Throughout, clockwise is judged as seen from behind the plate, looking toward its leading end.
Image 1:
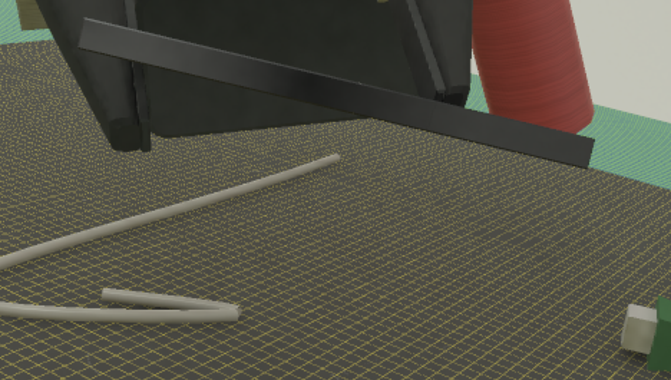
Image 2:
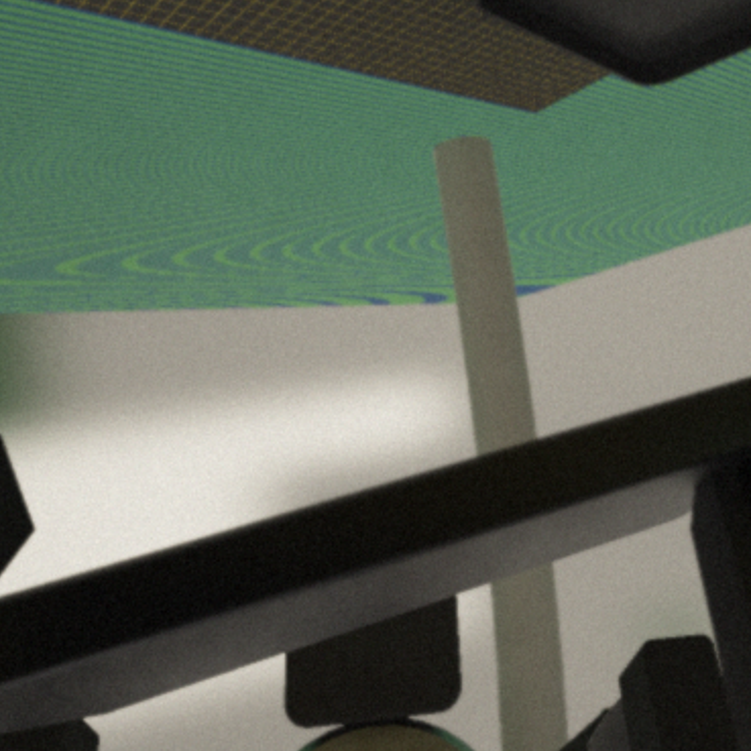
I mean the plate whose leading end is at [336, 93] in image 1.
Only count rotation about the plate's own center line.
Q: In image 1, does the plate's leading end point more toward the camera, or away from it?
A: toward

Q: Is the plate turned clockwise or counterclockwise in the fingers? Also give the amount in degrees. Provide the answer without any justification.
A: counterclockwise, 19°
